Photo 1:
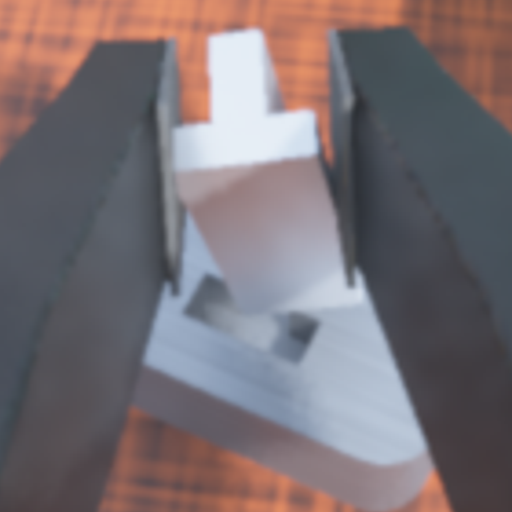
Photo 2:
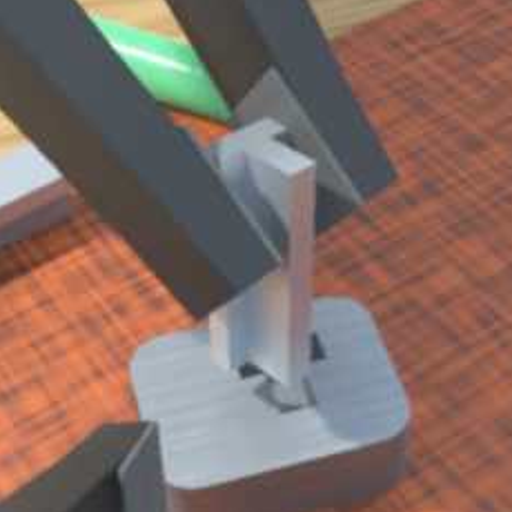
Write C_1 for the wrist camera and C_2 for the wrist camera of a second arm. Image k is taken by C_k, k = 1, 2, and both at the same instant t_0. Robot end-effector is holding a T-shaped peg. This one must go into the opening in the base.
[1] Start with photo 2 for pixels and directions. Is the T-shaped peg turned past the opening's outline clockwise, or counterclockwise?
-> counterclockwise
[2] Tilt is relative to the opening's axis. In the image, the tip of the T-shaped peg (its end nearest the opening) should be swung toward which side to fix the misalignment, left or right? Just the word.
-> right
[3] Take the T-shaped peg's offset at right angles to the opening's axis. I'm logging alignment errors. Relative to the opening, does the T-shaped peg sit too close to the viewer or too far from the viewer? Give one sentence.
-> It sits too close to the viewer.
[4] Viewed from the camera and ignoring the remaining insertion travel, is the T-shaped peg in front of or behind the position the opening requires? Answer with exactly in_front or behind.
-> in_front
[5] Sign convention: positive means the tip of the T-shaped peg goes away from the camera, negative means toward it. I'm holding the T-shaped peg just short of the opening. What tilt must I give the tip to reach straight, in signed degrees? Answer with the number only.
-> 10
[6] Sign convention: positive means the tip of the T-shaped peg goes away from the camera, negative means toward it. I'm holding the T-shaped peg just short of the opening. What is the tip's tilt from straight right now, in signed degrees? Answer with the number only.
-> -10
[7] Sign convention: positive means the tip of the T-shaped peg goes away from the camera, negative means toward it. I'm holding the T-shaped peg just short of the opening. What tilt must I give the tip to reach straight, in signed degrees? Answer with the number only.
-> 10
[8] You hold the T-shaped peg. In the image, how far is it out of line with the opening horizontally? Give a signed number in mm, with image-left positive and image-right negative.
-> +3.2 mm
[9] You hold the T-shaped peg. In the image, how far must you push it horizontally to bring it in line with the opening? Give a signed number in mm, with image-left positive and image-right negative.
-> -3.2 mm
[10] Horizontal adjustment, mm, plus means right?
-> 3.2 mm
